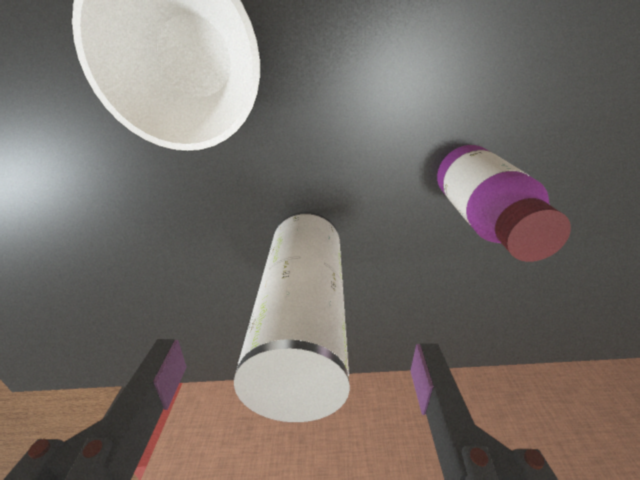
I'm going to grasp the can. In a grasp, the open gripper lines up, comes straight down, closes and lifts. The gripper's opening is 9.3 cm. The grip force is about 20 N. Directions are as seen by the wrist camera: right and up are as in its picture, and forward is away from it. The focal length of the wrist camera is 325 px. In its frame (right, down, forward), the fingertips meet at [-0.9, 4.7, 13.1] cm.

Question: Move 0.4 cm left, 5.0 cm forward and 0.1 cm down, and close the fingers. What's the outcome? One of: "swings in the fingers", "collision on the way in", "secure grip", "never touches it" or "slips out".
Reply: secure grip

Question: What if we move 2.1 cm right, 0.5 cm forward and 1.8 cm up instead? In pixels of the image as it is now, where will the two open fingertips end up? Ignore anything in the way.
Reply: [236, 307] and [459, 310]

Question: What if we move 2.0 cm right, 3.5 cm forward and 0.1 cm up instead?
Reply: [249, 328] and [431, 331]

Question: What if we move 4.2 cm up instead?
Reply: [182, 249] and [413, 252]

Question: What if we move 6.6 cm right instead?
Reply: [346, 353] and [578, 357]
